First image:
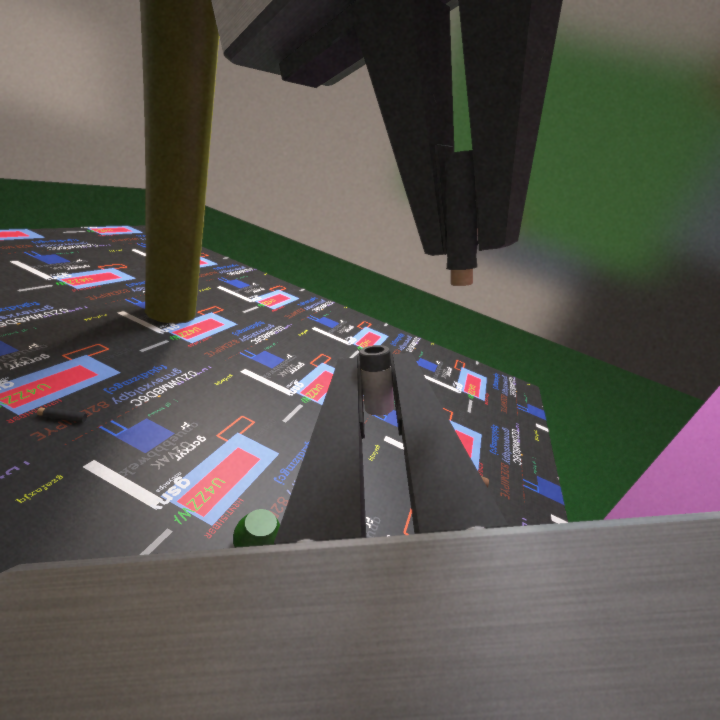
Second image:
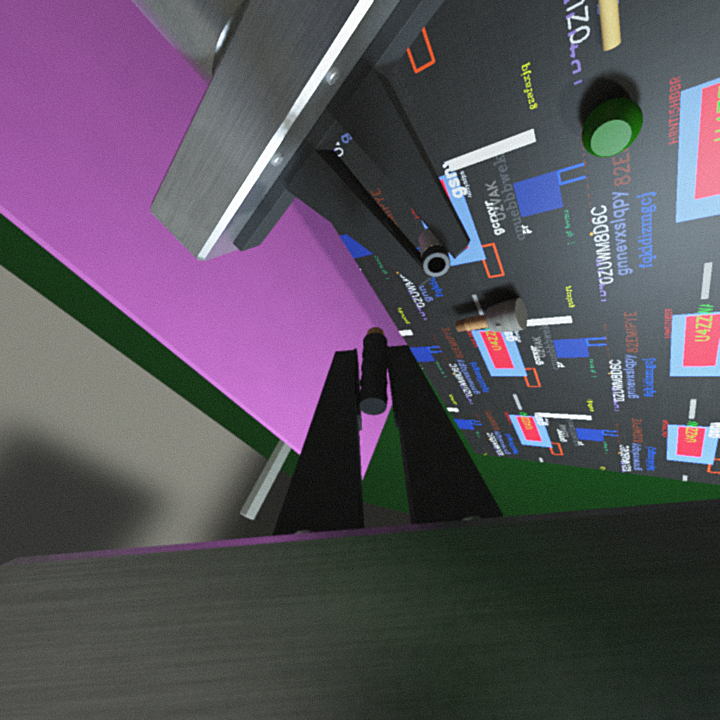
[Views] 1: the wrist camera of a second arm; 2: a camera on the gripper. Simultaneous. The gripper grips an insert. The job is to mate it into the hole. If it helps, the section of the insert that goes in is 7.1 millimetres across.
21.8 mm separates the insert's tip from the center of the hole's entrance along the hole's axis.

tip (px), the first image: (461, 284)
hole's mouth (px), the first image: (374, 349)
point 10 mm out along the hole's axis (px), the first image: (372, 323)
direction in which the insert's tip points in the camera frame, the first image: [0.09, 0.93, 0.36]
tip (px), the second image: (375, 333)
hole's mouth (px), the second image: (436, 265)
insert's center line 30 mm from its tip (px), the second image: (373, 389)
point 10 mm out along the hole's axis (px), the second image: (439, 278)
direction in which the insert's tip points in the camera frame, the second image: [0.04, -0.69, 0.72]
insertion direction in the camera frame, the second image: [0.04, -0.69, 0.73]
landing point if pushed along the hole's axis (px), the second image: (376, 302)
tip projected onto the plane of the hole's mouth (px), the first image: (461, 347)
